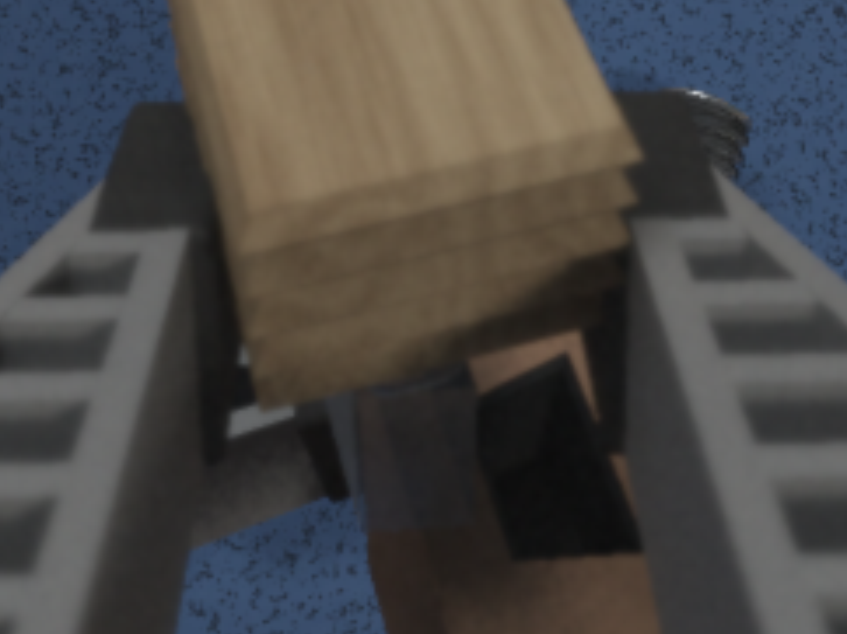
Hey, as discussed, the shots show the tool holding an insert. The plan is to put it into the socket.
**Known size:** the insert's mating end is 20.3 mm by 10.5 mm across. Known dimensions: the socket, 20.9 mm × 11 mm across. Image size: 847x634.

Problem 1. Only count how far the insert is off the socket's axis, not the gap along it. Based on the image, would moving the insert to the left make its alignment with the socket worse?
Yes
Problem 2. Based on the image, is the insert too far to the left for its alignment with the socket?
Yes
